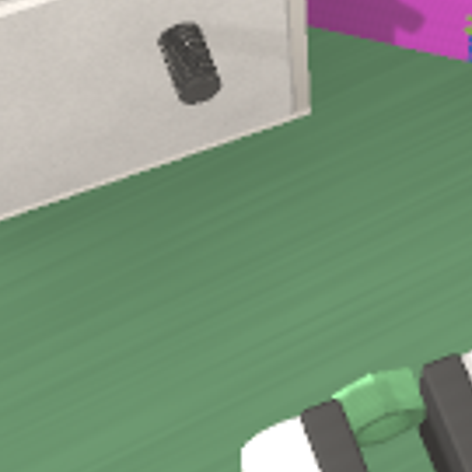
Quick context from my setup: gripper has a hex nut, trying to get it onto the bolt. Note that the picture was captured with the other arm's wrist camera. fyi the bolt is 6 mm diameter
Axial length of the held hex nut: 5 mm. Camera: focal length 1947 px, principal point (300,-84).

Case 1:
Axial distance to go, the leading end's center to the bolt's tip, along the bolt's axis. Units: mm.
44 mm

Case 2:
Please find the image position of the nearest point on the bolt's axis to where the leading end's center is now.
(322,406)

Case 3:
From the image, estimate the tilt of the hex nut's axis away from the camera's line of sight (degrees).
72°

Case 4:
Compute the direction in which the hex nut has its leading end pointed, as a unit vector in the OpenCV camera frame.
[-0.34, -0.79, 0.51]

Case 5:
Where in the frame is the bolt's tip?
(201,92)

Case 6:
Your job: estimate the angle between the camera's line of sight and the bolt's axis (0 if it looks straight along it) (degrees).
63°

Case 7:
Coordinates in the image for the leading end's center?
(369,388)

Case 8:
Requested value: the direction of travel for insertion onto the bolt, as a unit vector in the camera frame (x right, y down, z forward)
[-0.35, -0.78, 0.52]

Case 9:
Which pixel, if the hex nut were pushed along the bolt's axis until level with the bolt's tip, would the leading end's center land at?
(244,76)

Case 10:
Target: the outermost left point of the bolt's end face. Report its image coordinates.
(180,101)

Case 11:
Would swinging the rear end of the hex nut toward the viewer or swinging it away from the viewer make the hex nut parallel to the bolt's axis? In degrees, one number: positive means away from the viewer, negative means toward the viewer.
0

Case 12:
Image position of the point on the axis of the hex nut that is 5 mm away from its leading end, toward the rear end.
(385,427)

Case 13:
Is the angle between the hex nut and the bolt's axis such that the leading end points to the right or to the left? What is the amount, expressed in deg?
0°

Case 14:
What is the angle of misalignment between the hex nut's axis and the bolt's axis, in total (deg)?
0°
